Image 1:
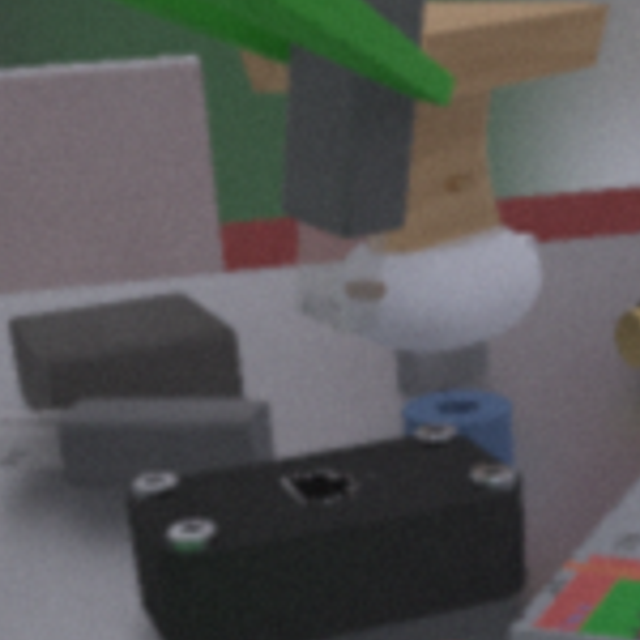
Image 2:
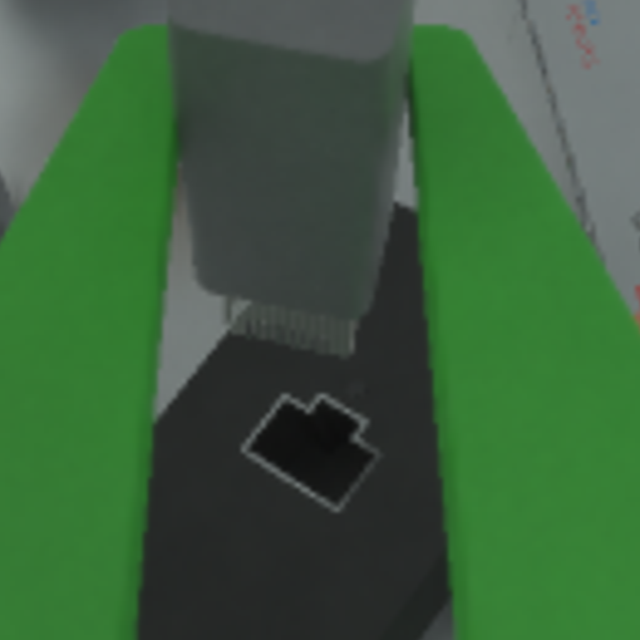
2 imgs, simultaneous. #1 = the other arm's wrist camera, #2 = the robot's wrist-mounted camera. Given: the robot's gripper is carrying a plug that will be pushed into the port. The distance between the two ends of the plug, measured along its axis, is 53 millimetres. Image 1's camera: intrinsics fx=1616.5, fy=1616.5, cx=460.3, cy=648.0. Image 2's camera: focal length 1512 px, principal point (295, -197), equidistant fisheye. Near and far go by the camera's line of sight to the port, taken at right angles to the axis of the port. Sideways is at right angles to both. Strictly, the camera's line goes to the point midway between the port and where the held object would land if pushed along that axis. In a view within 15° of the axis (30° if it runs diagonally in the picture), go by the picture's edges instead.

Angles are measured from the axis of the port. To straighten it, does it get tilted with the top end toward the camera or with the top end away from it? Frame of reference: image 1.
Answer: Top away
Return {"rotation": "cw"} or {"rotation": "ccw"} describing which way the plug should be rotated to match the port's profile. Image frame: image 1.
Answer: {"rotation": "cw"}
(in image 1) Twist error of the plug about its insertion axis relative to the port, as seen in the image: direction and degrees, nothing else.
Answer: counterclockwise 24°
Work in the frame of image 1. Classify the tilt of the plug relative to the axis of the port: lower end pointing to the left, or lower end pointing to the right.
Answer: left
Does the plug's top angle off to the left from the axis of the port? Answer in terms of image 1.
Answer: no
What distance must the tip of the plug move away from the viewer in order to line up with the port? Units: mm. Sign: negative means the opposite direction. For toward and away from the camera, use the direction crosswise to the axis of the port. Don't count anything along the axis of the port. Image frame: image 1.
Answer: -2.2
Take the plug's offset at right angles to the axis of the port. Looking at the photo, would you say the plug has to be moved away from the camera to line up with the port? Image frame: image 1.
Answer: No
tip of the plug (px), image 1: (336, 319)
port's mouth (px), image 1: (316, 487)
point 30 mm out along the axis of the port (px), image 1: (298, 298)
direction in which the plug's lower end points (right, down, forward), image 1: [-0.11, 0.86, 0.50]
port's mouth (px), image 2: (310, 452)
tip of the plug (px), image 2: (295, 314)
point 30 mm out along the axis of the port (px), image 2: (254, 348)
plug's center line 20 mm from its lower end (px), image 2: (295, 213)
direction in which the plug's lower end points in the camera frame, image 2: [0.00, 0.70, 0.72]
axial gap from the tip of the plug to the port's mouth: 26.0 mm
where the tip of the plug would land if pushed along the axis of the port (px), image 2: (337, 408)
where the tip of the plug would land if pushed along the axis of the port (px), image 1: (349, 480)
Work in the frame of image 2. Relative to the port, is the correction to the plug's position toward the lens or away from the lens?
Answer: Toward the lens
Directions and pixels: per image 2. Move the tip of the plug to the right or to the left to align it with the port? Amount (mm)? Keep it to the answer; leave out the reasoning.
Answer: 4.7 mm left
